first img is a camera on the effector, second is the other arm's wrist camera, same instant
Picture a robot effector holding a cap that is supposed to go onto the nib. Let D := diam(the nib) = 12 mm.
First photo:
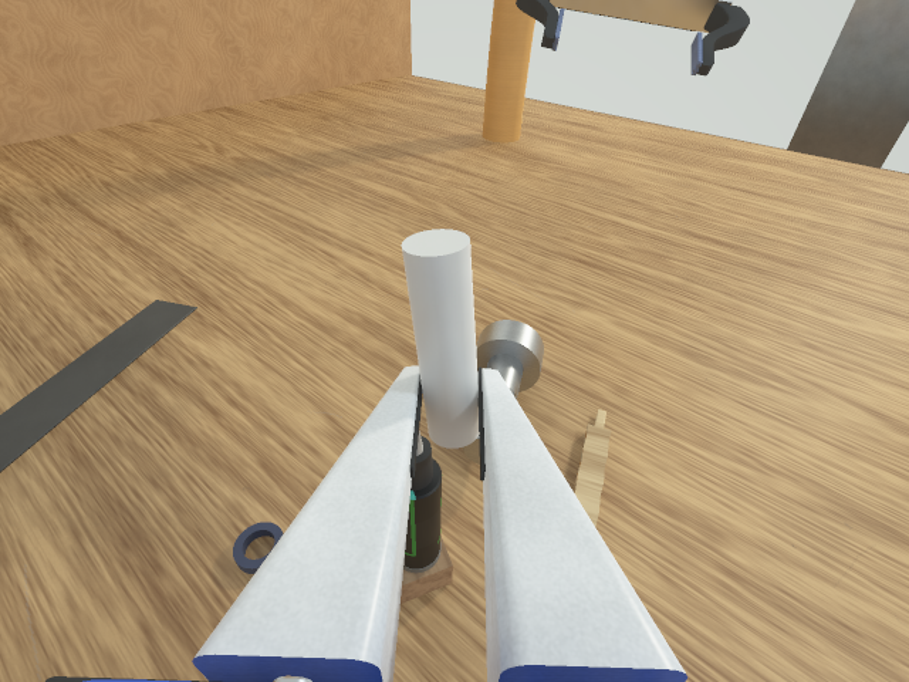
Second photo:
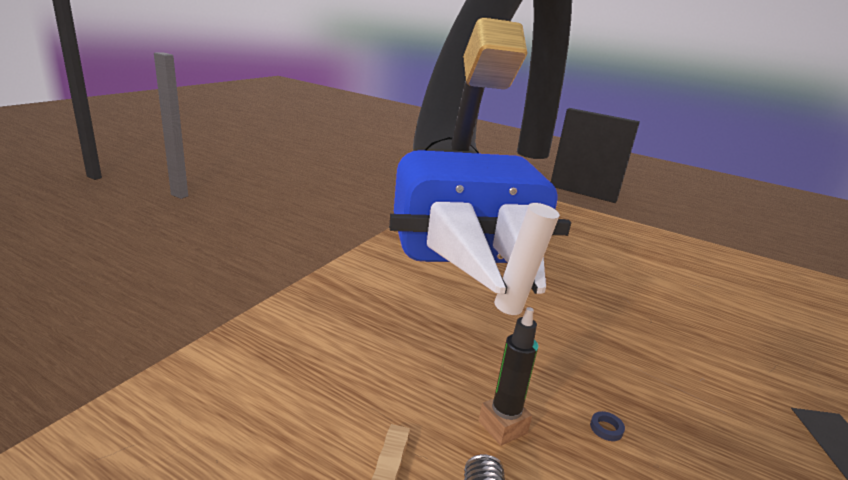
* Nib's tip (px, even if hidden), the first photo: [412, 429]
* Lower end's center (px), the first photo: [454, 429]
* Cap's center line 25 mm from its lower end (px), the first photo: [447, 359]
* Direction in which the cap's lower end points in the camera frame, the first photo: [0.07, 0.82, 0.57]
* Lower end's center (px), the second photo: [508, 306]
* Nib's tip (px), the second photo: [529, 309]
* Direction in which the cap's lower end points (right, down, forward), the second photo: [-0.21, 0.85, 0.48]
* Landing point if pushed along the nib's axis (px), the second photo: [507, 308]
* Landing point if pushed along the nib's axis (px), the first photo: [454, 432]
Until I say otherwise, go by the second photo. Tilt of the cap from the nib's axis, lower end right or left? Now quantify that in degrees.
7° left
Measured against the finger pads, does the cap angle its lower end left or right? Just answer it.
Left
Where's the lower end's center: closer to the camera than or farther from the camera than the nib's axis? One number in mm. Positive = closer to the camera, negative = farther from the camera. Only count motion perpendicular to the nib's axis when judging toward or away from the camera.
4.5
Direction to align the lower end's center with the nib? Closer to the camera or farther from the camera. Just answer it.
Farther
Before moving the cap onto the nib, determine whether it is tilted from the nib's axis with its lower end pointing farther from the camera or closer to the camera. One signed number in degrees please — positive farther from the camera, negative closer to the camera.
1
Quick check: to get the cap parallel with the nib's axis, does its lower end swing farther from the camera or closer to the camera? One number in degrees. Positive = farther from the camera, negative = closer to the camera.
-1
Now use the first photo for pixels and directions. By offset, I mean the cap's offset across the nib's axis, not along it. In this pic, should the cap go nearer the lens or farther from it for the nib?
Farther
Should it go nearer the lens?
No
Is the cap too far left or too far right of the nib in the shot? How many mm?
Right, 12.0 mm
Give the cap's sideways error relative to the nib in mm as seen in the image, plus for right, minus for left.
+12.0 mm
